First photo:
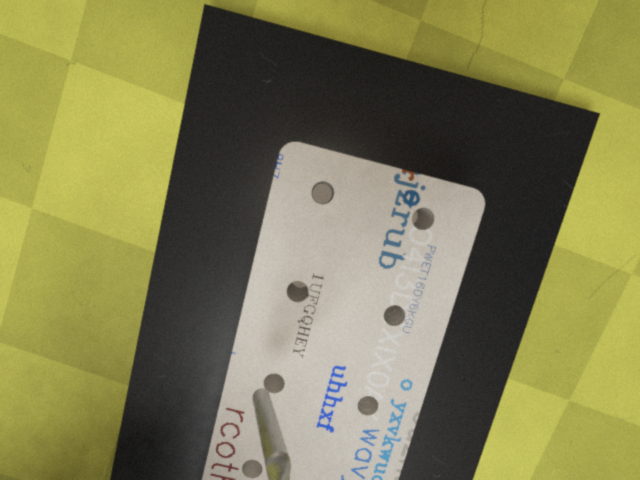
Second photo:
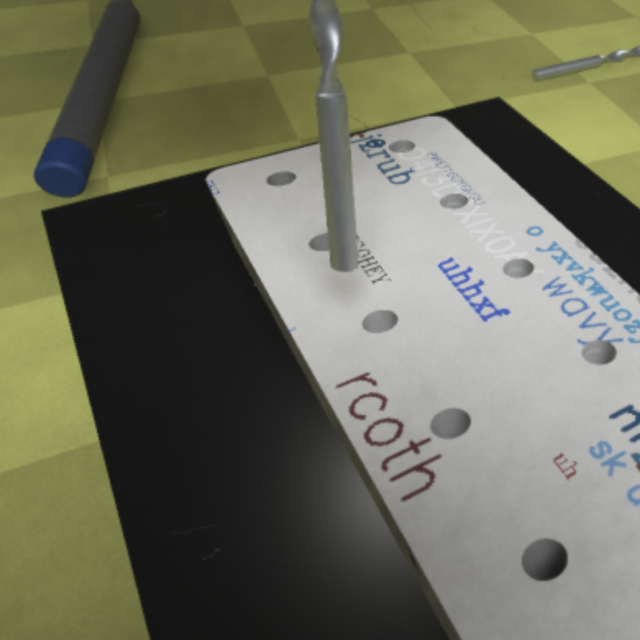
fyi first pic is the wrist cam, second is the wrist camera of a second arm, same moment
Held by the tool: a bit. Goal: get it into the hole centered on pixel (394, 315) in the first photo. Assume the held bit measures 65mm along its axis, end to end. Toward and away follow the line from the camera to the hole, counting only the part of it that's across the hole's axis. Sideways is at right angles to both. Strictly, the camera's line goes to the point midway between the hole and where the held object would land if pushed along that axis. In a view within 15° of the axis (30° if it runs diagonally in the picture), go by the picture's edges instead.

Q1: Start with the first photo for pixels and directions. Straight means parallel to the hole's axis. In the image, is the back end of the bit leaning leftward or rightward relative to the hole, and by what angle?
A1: Rightward, 17°
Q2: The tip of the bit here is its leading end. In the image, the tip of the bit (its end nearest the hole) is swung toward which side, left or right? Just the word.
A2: left
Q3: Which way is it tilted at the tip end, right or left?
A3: left
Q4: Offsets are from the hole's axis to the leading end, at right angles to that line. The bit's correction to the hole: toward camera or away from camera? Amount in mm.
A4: Toward camera, 14.8 mm.
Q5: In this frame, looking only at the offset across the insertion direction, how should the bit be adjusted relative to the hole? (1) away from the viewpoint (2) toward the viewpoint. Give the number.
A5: 2
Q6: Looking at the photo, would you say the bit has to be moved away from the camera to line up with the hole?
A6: No
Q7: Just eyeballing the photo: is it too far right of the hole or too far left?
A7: It's too far left.
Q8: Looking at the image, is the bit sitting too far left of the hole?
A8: Yes
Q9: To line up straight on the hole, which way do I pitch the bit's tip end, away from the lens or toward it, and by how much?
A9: Toward the lens, 7°
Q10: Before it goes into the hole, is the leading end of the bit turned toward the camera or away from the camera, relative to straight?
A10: away
